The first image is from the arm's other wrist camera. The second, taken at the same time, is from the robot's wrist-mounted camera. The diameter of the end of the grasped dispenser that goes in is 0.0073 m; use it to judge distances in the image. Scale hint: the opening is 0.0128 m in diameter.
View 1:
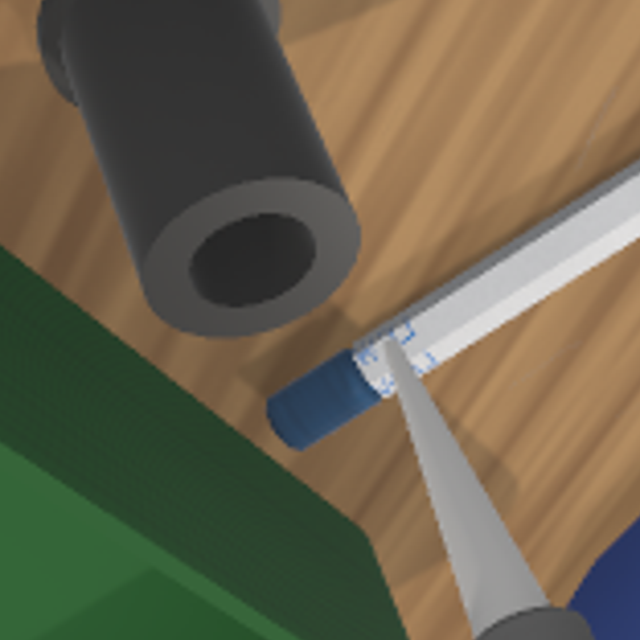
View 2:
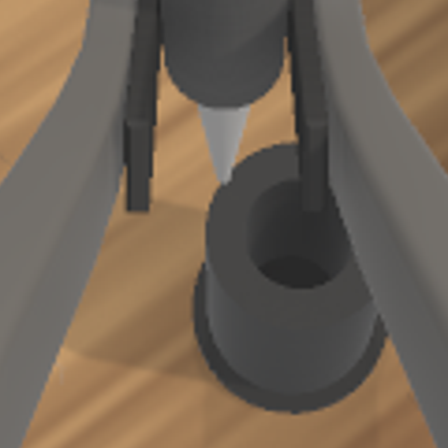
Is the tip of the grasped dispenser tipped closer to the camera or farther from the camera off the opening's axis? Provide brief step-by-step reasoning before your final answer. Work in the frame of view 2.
If it were straight, the grasped dispenser would be seen about 17° from end-on
It's seen about 19° from end-on
Its back end leans 19 - 17 = 2° farther from the camera, so its tip points closer to the camera
Answer: Closer
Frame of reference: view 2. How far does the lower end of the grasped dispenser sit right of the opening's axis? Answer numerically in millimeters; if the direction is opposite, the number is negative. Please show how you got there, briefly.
Tip at (223, 176), opening at (299, 233)
Gap along the axis ≈ 15.9 mm
Pushed straight in, it lands at (223, 219)
Its miss has a component of 77.3 px left
Scale that way ≈ 8.65 px/mm
Offset = 77.3 / 8.65 = 8.9 mm
Answer: -8.9
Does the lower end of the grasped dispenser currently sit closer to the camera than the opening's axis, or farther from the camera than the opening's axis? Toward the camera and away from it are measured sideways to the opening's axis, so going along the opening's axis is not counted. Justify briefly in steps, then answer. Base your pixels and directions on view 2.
View 2: tip at (223, 176), opening at (299, 233)
View 1: tip at (390, 343), opening at (253, 261)
Let g be the gap along the axis, d the offset away from view 2's camera, and s the offset to the right in view 2
s ≈ -8.9 mm
In view 2 it looks 4.8 mm out along the axis: 0.27 g + 0.96 d + 0.07 s = 4.8
In view 1 it looks 11.5 mm out along the axis: 0.76 g + 0.64 d + 0.13 s = 11.5
Solving: g = 15.6 mm, d = 1.3 mm
Answer: Farther
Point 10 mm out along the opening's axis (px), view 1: (283, 336)
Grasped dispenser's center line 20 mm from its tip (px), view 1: (465, 513)
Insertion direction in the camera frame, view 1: [-0.36, -0.74, 0.56]
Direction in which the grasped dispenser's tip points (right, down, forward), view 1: [-0.37, -0.76, 0.54]
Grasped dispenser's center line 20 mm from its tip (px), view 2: (223, 108)
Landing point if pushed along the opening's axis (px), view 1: (338, 223)
